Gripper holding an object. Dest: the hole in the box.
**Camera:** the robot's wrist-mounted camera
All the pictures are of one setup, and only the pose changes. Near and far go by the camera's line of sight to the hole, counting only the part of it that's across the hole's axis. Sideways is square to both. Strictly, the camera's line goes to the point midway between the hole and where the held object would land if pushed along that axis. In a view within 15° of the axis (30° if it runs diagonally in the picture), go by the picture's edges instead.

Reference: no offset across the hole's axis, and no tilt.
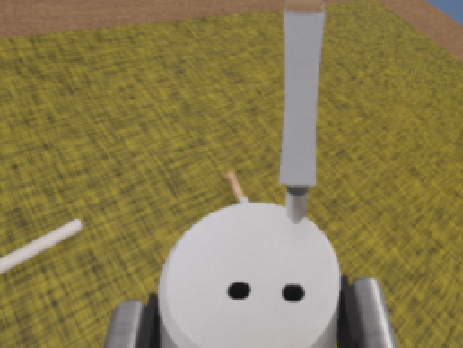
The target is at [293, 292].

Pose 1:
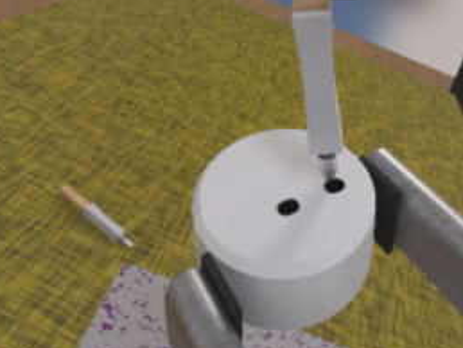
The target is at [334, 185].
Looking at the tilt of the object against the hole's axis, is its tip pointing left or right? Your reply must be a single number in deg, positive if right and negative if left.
5
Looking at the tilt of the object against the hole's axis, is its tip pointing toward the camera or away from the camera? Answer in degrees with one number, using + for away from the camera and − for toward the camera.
10
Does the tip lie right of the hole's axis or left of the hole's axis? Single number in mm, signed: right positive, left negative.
-1.5

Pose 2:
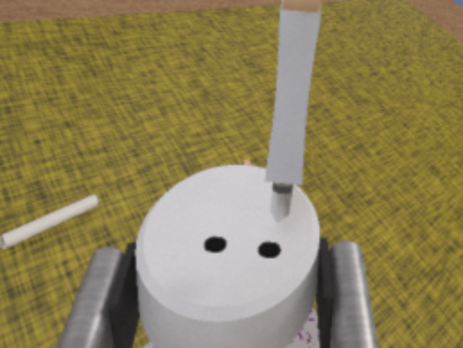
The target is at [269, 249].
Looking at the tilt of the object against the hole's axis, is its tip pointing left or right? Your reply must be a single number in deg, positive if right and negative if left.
-3
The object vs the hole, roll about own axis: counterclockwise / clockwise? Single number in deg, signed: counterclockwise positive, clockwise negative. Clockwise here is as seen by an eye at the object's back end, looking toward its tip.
4
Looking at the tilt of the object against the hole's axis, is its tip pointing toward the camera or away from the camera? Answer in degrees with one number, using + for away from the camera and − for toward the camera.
0
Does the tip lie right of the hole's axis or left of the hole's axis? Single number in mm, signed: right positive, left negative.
2.2

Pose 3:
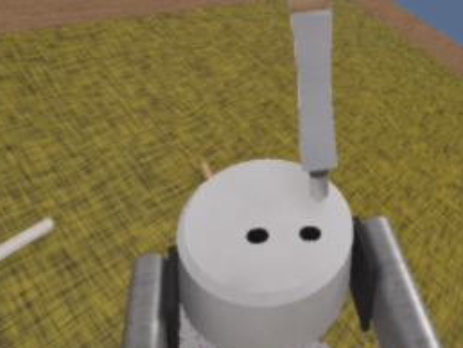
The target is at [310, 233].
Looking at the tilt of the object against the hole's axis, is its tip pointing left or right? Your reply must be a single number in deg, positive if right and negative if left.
5
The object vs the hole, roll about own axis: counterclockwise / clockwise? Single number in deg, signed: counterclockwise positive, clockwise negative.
2
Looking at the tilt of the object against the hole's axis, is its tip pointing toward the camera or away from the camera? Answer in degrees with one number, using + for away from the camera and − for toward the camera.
6
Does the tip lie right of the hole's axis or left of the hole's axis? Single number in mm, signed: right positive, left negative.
2.1

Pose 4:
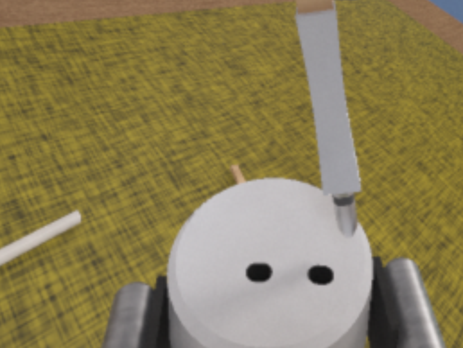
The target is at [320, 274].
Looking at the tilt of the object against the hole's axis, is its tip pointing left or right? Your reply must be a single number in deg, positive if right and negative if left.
11
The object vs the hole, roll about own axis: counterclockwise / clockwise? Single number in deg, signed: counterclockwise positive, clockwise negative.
0
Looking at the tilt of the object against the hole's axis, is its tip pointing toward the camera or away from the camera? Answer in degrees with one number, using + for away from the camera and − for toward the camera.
-3
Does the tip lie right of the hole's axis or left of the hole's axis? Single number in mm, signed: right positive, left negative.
5.7

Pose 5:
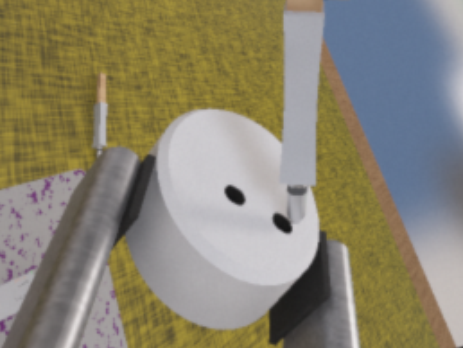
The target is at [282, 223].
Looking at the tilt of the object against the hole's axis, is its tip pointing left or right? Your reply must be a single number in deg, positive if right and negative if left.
29
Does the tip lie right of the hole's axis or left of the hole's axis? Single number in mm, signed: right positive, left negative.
2.0

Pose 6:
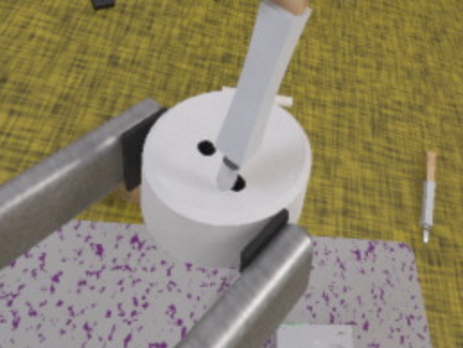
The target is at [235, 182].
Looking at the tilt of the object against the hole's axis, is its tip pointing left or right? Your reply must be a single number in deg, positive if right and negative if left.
-9
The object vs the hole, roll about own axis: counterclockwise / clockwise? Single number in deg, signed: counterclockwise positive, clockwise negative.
16
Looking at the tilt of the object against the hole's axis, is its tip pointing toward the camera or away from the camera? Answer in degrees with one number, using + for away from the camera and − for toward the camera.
0
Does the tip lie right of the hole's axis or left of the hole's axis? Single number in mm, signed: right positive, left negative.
-3.0

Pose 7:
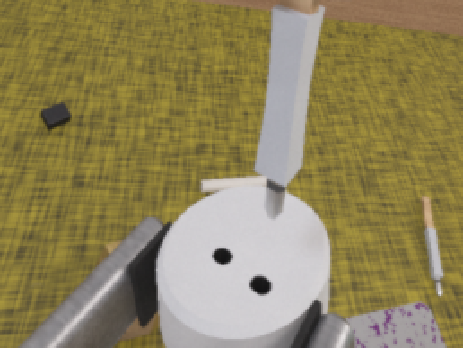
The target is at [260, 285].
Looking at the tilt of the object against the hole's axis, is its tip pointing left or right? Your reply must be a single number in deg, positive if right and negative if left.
-6
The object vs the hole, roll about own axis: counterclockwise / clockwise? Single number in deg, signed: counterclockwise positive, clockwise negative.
8
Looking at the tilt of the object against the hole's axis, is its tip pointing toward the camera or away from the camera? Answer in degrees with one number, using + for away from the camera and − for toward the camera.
2
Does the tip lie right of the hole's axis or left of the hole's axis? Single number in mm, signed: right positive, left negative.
2.8
